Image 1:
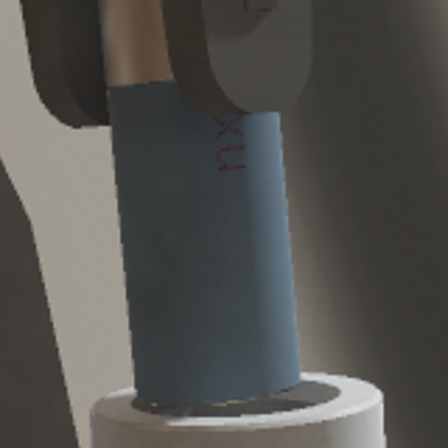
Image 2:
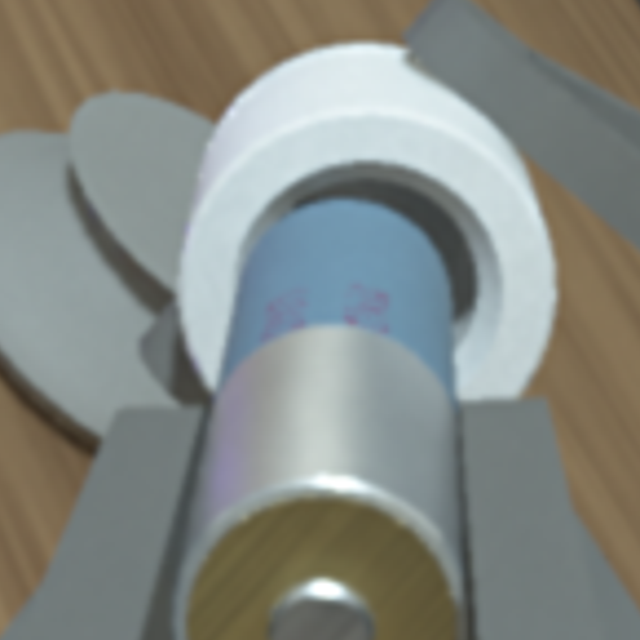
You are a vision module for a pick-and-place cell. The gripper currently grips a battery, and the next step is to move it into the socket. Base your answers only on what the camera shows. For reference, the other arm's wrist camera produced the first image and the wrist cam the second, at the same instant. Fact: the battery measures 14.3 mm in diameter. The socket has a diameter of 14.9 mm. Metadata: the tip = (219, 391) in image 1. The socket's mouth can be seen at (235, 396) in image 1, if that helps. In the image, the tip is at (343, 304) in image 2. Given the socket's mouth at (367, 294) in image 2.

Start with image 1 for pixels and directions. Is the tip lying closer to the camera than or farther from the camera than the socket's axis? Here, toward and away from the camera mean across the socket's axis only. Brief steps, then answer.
Image 1: tip at (219, 391), socket at (235, 396)
Image 2: tip at (343, 304), socket at (367, 294)
Let g be the gap along the axis, d the offset away from image 1's camera, and s the offset to the right in image 1
s ≈ -1.4 mm
In image 1 it looks 0.5 mm out along the axis: 0.98 g + 0.18 d = 0.5
In image 2 it looks -1.6 mm across the axis (right is positive): -0.75 d + 0.66 s = -1.6
Solving: g = 0.3 mm, d = 0.9 mm
So: Farther
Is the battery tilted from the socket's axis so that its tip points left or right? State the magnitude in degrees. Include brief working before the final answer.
Tip at (219, 391)
20 mm back along its center line: (198, 158)
If it were straight, that would be at (206, 158)
The difference has a component of 8.4 px left
At about 11.83 px/mm, that's 8.4 / 11.83 = 0.7 mm
Its back end leans asin(0.7 / 20) = 2° that way, so its tip points right
So: Right, 2°
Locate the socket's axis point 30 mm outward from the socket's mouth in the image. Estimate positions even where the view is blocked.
(217, 42)
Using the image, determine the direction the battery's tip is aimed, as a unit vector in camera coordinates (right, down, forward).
[0.09, 0.99, 0.10]
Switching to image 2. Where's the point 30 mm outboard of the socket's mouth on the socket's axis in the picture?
(375, 446)
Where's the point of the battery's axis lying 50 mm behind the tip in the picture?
(321, 626)
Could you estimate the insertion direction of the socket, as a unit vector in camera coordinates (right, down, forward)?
[-0.01, -0.16, 0.99]
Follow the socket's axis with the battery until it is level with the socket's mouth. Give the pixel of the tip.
(343, 302)
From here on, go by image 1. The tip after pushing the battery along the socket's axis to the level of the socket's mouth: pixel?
(219, 395)
